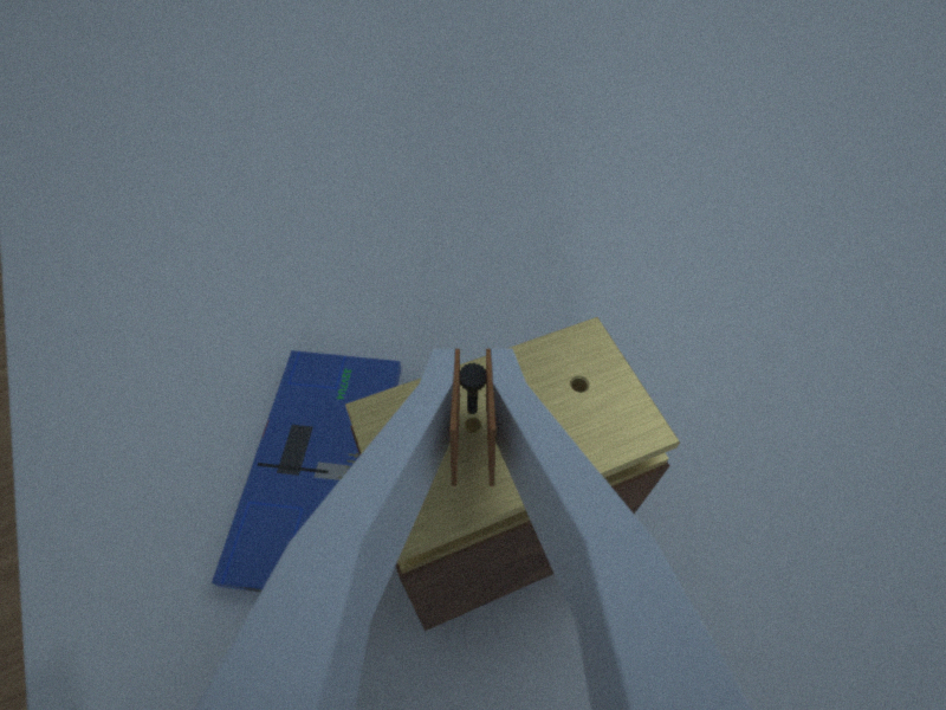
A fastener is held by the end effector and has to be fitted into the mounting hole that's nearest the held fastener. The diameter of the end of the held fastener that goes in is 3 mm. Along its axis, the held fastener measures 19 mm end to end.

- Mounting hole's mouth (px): [473, 423]
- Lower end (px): [472, 409]
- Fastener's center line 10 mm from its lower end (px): [472, 392]
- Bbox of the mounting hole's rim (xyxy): [464, 416, 481, 431]
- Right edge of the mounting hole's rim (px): [481, 423]
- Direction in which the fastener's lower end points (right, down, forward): [-0.01, 0.54, 0.84]
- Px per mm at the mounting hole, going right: 3.6
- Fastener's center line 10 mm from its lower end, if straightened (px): [472, 392]
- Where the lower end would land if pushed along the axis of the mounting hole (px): [472, 411]

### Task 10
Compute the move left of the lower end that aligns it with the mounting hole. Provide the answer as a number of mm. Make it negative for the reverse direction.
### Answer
-0.2

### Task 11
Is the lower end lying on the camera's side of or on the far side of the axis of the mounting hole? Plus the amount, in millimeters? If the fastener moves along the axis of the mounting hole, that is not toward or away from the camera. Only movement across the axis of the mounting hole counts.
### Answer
3.7 mm to the far side

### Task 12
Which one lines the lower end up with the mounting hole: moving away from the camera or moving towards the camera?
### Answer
Towards
